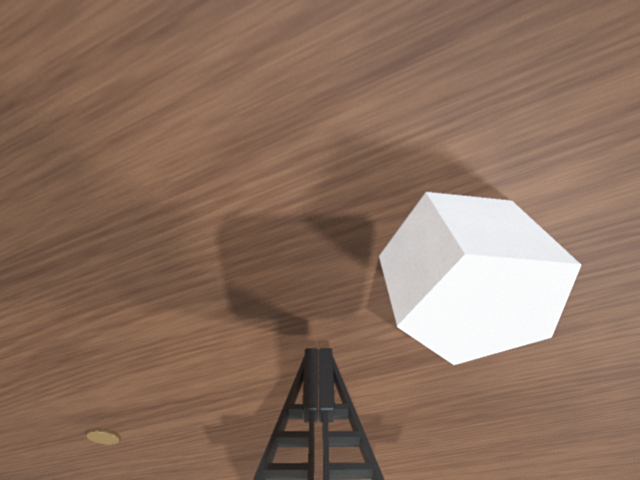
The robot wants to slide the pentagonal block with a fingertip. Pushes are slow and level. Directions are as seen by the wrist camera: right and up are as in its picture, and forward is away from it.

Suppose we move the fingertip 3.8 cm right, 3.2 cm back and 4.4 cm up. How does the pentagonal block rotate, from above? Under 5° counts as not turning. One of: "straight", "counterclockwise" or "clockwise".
clockwise

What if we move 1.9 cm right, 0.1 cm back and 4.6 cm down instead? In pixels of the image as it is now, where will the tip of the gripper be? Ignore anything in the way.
[364, 466]

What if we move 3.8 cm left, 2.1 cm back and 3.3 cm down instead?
[209, 472]
